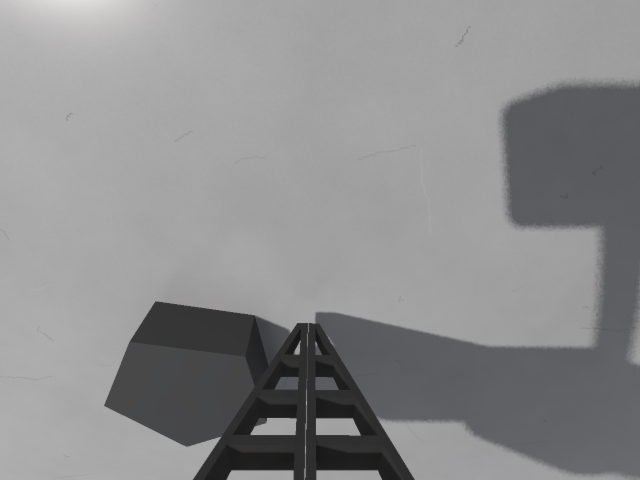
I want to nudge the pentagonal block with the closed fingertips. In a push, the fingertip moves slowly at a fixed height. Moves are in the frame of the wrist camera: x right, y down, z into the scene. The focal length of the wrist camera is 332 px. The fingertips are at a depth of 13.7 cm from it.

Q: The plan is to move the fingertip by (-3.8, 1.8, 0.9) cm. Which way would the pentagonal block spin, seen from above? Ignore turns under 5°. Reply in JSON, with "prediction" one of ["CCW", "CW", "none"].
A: {"prediction": "none"}

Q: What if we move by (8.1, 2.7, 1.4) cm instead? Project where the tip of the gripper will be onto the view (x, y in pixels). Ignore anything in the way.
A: (486, 379)

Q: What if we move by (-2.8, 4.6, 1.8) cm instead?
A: (250, 417)

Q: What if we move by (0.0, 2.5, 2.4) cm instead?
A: (309, 366)

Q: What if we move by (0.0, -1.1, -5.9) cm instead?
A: (299, 347)
